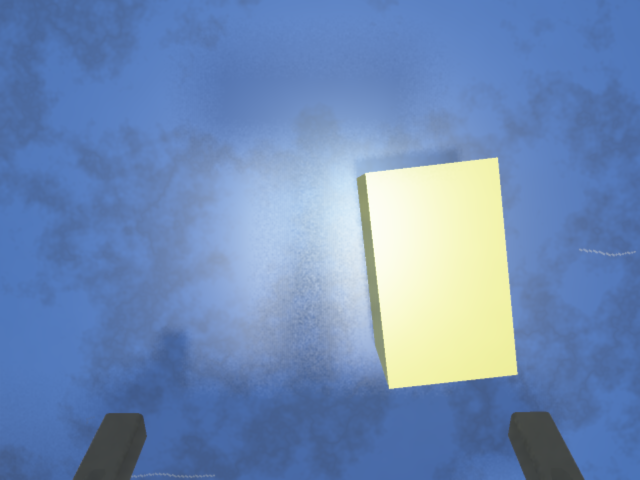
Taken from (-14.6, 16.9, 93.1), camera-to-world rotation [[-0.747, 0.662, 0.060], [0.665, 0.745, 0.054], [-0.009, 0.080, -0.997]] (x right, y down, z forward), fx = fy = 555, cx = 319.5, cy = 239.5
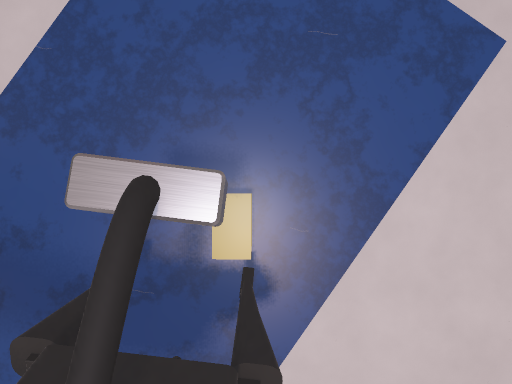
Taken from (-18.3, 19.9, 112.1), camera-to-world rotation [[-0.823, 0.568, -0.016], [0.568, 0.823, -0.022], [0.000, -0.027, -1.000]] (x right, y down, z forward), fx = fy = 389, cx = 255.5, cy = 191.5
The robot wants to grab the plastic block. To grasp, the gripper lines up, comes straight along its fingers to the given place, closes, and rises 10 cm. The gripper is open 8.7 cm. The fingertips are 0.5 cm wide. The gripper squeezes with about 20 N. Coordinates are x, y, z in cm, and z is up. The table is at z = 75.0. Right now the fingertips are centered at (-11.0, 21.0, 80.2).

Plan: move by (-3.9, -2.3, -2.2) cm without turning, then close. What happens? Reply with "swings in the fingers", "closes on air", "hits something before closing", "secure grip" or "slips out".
secure grip

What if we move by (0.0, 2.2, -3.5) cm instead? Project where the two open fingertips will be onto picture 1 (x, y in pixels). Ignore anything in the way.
(231, 429) and (517, 428)

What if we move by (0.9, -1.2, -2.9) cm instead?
(126, 373) and (425, 372)

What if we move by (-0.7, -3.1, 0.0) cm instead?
(78, 310) and (447, 309)

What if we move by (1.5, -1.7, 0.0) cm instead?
(53, 414) and (416, 413)

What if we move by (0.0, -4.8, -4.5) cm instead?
(89, 256) and (363, 255)
